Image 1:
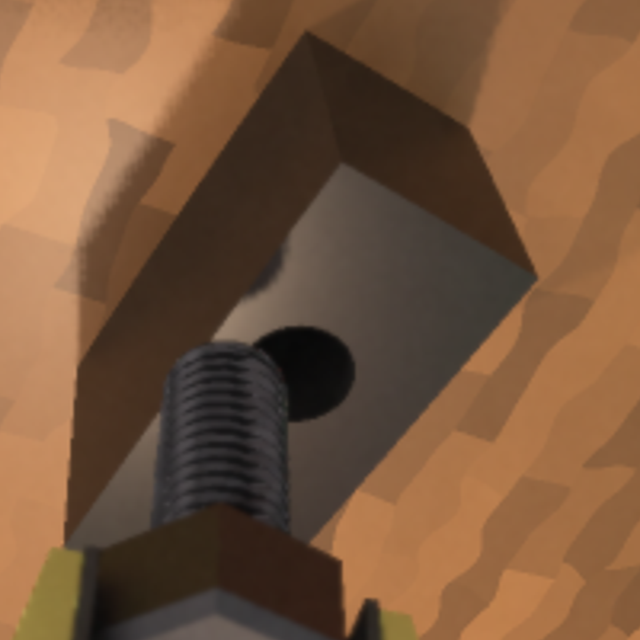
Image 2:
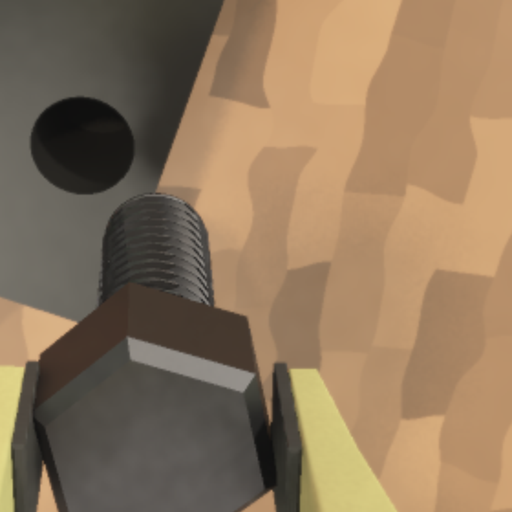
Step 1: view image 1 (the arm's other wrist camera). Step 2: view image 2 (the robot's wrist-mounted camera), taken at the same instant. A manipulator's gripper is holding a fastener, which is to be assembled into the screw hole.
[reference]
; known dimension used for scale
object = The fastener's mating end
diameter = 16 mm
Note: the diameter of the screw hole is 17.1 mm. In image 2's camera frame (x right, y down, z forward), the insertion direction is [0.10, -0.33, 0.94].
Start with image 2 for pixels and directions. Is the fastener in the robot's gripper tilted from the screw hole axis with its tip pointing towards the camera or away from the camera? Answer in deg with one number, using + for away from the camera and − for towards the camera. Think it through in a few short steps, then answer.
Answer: Tip at (155, 238)
50 mm back along its center line: (155, 441)
If it were straight, that would be at (125, 442)
The difference has a component of 6.7 px towards the camera
At about 7.59 px/mm, that's 6.7 / 7.59 = 0.9 mm
Its tail end leans asin(0.9 / 50) = 1° that way, so its tip points away from the camera
Final answer: 1
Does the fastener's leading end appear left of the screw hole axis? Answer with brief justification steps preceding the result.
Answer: Tip at (155, 238), screw hole at (82, 146)
Gap along the axis ≈ 17.1 mm
Pushed straight in, it lands at (162, 191)
Its miss has a component of 88.6 px right
Scale that way ≈ 6.15 px/mm
Offset = 88.6 / 6.15 = 14.4 mm
Final answer: no
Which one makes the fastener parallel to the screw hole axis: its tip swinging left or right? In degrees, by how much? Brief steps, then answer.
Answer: Tip at (155, 238)
50 mm back along its center line: (155, 441)
If it were straight, that would be at (125, 442)
The difference has a component of 29.4 px right
At about 9.02 px/mm, that's 29.4 / 9.02 = 3.3 mm
Its tail end leans asin(3.3 / 50) = 4° that way, so its tip points left
Final answer: right, 4°
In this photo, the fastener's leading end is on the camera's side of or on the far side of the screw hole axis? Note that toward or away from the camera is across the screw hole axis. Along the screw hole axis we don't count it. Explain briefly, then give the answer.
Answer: Image 2: tip at (155, 238), screw hole at (82, 146)
Image 1: tip at (225, 388), screw hole at (296, 375)
Let g be the gap along the axis, d the offset away from image 2's camera, and s the offset to the right in image 2
s ≈ 14.4 mm
In image 2 it looks 9.6 mm out along the axis: 0.4 g + 0.91 d - 0.08 s = 9.6
In image 1 it looks 0.4 mm out along the axis: 0.59 g - 0.66 d - 0.47 s = 0.4
Solving: g = 17.0 mm, d = 4.3 mm
Final answer: far side
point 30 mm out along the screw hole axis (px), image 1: (316, 513)
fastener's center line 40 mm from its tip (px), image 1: (216, 610)
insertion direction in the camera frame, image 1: [-0.06, -0.67, 0.74]
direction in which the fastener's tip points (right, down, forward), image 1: [0.01, -0.66, 0.75]
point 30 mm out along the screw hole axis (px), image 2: (55, 228)
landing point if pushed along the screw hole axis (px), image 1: (220, 316)
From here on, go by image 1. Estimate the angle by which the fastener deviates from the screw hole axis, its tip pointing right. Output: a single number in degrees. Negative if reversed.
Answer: 4
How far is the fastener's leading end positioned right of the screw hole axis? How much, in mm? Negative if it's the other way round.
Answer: -9.8
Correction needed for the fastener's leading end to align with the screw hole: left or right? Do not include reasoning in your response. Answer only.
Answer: right
